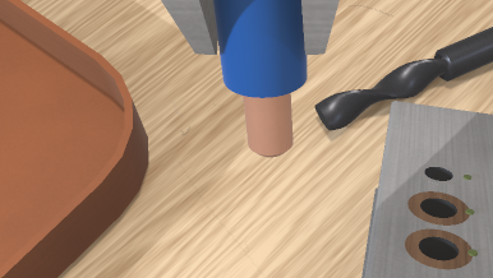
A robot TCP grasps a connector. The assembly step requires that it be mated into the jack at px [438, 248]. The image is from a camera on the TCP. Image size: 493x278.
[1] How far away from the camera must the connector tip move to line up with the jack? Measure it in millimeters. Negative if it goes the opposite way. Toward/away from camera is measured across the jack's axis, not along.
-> 5.2
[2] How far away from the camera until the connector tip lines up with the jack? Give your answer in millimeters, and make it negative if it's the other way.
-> 5.2
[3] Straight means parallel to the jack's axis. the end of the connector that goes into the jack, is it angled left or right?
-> right
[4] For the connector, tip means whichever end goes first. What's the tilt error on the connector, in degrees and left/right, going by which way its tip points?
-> 5° right
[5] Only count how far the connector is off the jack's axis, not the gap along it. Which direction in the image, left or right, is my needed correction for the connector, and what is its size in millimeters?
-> Right, 34.8 mm
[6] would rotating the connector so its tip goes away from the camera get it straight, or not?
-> no
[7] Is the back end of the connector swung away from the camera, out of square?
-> No
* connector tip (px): (271,148)
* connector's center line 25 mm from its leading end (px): (260,10)
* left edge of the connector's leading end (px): (255,147)
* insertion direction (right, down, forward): [-0.09, 0.78, 0.62]
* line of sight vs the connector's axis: 57 degrees
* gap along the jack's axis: 20.3 mm
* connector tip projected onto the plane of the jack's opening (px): (267,239)
